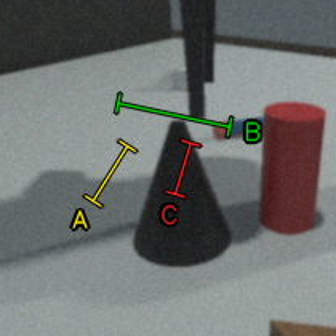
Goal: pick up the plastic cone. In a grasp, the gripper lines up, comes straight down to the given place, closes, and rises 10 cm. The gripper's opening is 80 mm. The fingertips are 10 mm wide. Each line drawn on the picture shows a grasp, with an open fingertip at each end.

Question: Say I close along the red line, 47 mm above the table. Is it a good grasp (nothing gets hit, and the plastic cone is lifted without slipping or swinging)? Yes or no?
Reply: Yes
